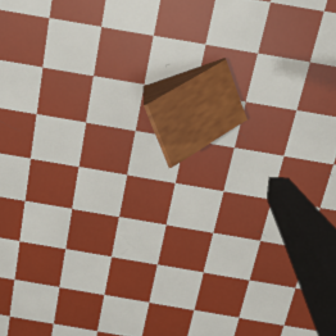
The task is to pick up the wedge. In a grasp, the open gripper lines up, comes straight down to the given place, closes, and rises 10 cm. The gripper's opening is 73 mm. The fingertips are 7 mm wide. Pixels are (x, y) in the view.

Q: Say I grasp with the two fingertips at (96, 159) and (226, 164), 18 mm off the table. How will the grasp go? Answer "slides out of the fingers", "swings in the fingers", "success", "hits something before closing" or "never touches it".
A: slides out of the fingers
